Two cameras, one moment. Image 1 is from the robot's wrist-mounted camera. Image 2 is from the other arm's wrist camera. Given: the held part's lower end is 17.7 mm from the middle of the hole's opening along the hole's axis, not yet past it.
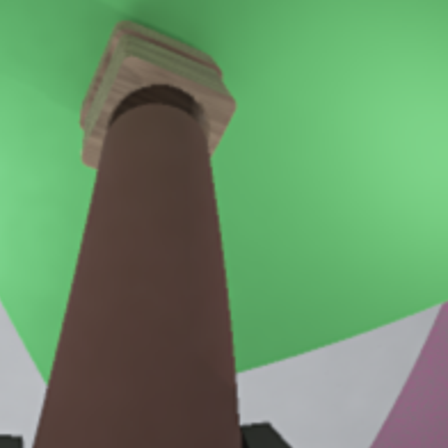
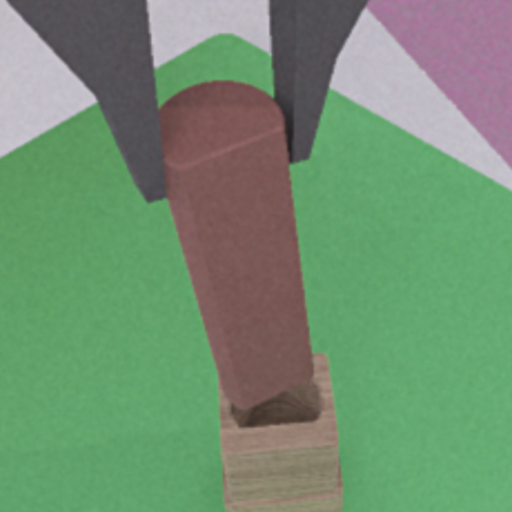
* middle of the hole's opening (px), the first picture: (158, 132)
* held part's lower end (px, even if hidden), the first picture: (155, 153)
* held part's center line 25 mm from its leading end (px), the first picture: (154, 195)
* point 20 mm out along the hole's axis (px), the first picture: (164, 157)
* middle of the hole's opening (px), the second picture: (276, 401)
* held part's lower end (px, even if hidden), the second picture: (267, 374)
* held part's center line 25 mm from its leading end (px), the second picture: (259, 335)
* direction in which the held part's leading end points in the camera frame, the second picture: [0.02, 0.56, 0.83]
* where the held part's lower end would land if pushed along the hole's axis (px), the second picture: (269, 403)
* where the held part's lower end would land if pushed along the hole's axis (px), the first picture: (151, 131)
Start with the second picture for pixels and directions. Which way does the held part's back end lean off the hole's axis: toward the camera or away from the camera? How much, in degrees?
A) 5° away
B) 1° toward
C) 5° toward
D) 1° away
C
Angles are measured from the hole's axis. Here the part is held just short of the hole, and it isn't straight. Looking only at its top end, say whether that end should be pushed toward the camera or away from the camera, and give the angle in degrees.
Away from the camera, 5°
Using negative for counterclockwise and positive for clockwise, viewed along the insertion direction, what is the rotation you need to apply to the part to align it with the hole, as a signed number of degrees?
+22°
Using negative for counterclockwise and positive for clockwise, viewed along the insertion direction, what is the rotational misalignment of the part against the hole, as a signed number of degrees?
-22°
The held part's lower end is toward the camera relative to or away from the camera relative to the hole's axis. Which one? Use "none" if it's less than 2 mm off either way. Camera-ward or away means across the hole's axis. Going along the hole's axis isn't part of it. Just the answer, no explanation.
none
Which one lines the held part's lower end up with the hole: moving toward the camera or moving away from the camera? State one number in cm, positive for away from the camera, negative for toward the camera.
0.06
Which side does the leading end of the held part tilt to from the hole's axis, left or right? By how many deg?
right, 4°
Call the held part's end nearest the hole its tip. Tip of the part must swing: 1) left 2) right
1
